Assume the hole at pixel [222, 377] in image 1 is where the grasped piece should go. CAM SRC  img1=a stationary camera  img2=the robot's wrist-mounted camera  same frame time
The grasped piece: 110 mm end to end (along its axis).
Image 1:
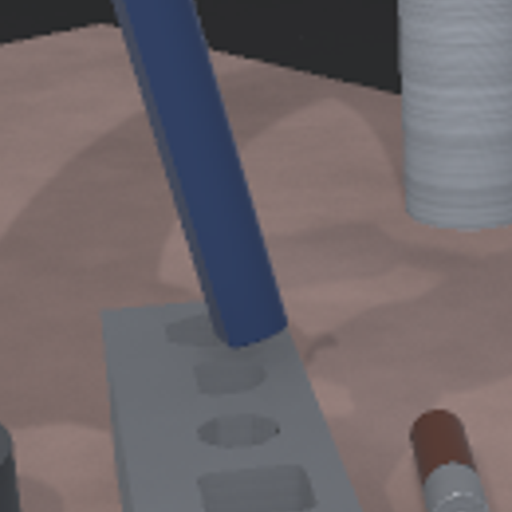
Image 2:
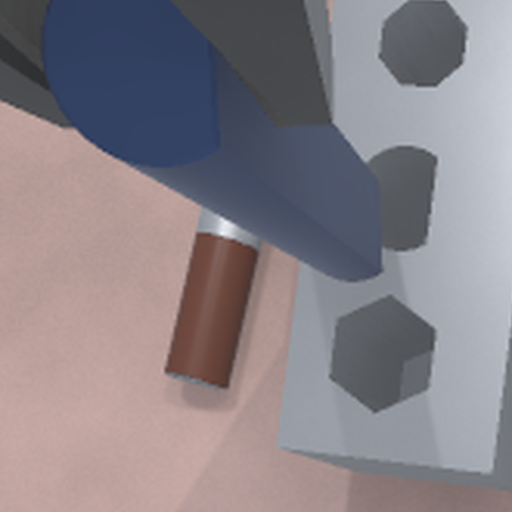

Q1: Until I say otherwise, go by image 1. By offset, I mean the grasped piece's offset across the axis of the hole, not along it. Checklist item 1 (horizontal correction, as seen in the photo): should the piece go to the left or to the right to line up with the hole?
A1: Left
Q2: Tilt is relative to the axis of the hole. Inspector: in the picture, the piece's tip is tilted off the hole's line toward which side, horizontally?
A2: Right
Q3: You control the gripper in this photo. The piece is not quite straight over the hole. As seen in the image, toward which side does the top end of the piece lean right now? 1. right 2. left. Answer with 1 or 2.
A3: 2
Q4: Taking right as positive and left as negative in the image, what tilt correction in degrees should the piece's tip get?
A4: -13°
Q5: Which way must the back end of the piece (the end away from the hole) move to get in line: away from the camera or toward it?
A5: Toward it
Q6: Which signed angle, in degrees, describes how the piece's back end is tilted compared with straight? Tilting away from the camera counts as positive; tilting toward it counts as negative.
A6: +7°
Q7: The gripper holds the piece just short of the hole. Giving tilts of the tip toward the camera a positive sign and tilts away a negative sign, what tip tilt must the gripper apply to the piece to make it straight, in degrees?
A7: -7°
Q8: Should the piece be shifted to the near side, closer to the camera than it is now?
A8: Yes
